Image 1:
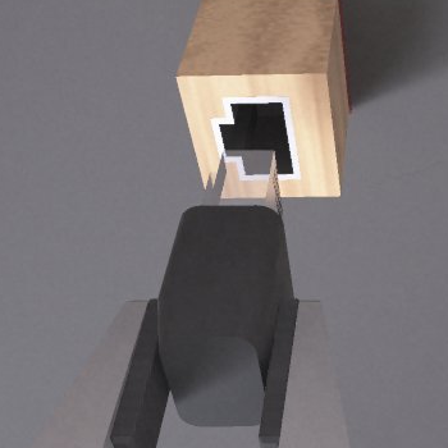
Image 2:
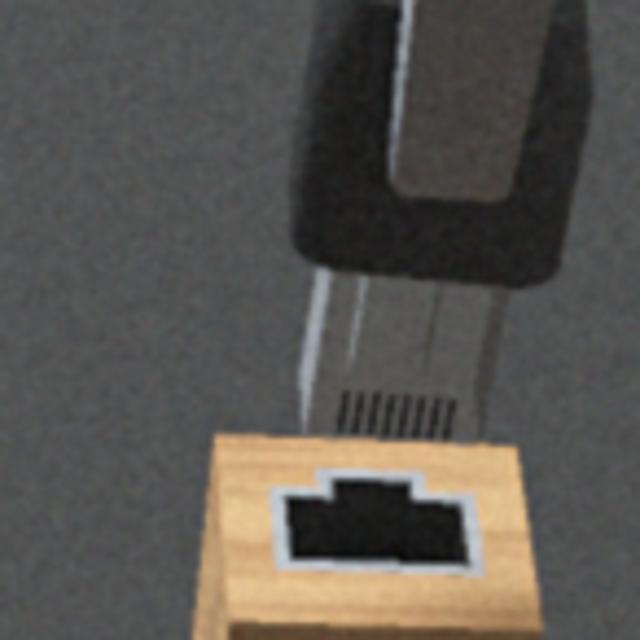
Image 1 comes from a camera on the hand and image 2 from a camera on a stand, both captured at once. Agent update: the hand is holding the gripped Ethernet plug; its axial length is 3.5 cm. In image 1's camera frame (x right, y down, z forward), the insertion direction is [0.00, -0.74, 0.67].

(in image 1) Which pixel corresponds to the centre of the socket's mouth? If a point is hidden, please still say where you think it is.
(263, 139)

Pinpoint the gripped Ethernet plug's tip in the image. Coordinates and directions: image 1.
(254, 186)

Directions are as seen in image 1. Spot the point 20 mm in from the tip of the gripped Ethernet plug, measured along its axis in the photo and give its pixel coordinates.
(234, 287)

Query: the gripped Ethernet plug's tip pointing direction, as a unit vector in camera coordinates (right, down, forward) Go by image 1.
[-0.02, -0.71, 0.70]

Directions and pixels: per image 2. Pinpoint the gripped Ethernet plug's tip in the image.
(389, 412)

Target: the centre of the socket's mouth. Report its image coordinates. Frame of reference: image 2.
(376, 531)

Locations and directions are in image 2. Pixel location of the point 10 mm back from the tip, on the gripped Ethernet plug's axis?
(411, 291)

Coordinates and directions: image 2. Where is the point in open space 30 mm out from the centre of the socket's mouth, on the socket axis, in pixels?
(425, 163)

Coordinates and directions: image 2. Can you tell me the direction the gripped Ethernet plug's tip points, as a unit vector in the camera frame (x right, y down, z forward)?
[-0.22, 0.79, 0.58]

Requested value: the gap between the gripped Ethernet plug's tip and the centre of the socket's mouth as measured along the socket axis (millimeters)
10.1

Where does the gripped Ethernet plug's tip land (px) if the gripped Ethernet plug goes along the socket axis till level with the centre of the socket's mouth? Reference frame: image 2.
(373, 531)

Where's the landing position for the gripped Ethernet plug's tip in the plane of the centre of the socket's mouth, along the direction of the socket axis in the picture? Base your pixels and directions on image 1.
(263, 141)

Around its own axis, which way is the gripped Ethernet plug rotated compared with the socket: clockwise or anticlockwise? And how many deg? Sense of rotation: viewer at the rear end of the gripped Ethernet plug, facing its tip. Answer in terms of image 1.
1 degree clockwise

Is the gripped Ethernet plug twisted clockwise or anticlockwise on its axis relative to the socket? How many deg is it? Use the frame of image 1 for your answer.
1 degree clockwise

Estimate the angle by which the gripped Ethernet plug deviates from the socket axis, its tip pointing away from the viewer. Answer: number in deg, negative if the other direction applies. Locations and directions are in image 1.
2

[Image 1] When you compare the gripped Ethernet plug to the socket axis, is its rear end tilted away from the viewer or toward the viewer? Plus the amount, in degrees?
2 degrees toward

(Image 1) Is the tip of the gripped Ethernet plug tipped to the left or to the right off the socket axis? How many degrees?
0 degrees

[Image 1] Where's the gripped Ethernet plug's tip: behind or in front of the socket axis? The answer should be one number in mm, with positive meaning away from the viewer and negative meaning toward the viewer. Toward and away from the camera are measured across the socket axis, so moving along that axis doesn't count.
0.2
